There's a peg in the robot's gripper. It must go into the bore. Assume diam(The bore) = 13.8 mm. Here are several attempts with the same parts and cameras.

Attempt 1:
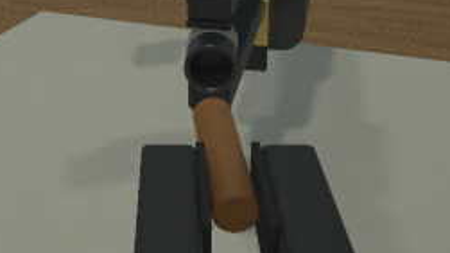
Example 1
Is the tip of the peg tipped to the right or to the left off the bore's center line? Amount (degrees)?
Left, 9°
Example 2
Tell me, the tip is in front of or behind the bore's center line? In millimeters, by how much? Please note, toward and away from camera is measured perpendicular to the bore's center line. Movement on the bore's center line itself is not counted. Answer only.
In front, 1.5 mm
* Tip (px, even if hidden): (211, 113)
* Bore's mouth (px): (210, 70)
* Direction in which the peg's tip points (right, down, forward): [-0.04, -0.42, 0.91]

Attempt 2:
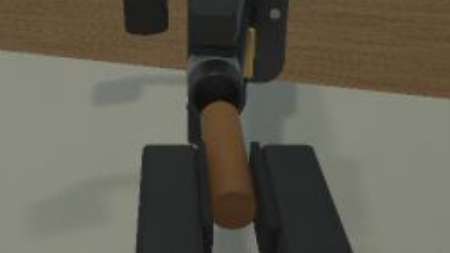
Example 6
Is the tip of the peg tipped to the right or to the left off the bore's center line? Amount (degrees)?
0°
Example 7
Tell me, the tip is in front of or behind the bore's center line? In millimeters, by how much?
0.0 mm
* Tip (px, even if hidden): (219, 118)
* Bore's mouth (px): (217, 99)
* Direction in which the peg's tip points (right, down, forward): [0.03, -0.37, 0.93]

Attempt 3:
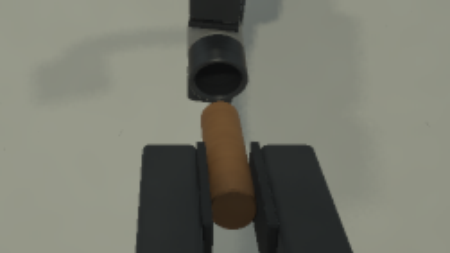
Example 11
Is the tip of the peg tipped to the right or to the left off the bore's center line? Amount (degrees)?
Left, 2°
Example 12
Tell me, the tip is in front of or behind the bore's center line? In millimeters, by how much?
Behind, 3.5 mm
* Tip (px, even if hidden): (219, 118)
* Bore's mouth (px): (218, 81)
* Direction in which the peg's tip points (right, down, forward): [0.03, -0.37, 0.93]

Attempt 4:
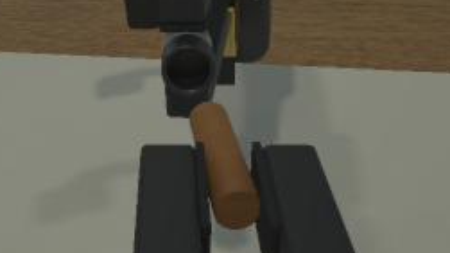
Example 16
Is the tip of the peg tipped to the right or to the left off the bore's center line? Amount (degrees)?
Left, 6°
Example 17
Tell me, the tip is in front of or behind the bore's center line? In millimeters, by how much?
Behind, 3.0 mm
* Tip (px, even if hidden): (208, 118)
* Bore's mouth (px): (188, 71)
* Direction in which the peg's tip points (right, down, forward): [-0.07, -0.37, 0.93]
